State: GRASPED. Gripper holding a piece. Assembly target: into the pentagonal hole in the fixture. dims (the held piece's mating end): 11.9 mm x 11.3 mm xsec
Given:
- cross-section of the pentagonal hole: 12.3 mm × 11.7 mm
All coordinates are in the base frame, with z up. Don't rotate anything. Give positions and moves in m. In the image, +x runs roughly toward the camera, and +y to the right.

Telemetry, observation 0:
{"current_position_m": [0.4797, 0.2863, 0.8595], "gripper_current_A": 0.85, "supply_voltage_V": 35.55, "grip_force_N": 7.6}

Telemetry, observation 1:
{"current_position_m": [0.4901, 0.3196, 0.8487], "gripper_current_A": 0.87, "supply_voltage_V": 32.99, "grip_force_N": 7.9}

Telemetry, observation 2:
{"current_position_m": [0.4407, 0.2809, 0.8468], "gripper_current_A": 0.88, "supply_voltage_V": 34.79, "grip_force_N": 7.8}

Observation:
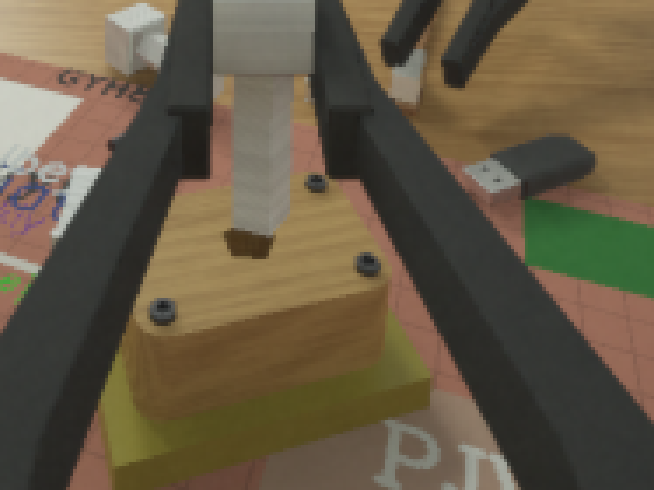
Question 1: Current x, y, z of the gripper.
[0.4407, 0.2809, 0.8468]
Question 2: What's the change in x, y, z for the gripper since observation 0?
[-0.0390, -0.0054, -0.0127]
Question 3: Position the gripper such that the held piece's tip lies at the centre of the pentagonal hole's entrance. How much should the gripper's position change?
[-0.0199, 0.0003, -0.0227]
